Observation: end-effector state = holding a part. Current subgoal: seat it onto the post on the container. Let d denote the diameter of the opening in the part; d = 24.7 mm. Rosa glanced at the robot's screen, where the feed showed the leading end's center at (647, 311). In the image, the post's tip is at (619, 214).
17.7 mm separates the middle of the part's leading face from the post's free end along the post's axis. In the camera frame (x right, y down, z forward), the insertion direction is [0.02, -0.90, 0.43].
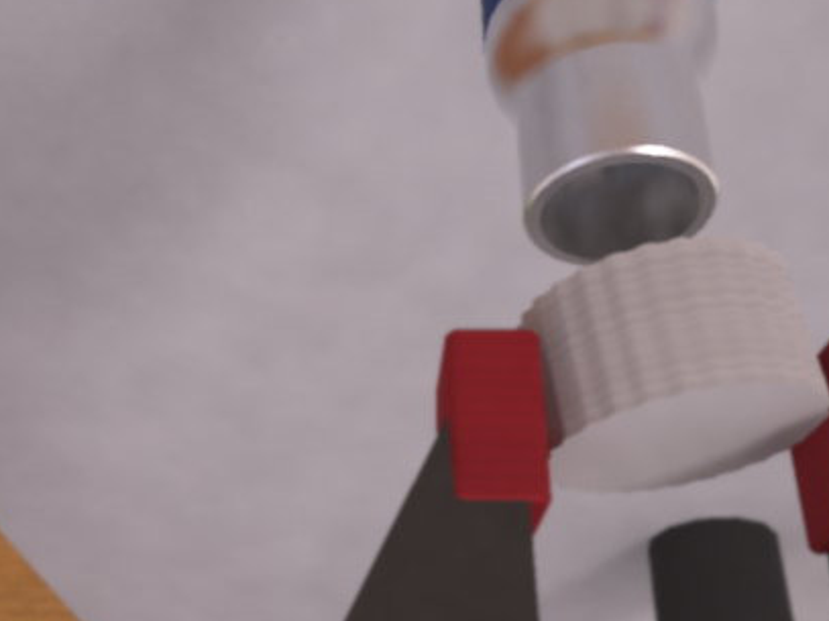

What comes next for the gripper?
Swing the part's rear end 7° left and 5° to the near side, pivoting on its leading end. Move the part 2 mm left and 5 mm to the far side. Then guide it straight on.
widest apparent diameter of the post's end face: 191 px
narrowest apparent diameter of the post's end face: 109 px
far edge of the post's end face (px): (626, 264)
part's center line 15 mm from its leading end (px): (680, 433)
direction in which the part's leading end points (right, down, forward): [-0.12, -0.91, 0.39]
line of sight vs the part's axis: 64°
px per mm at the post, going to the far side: 4.8
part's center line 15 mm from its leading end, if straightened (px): (663, 431)
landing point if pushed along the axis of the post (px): (630, 185)
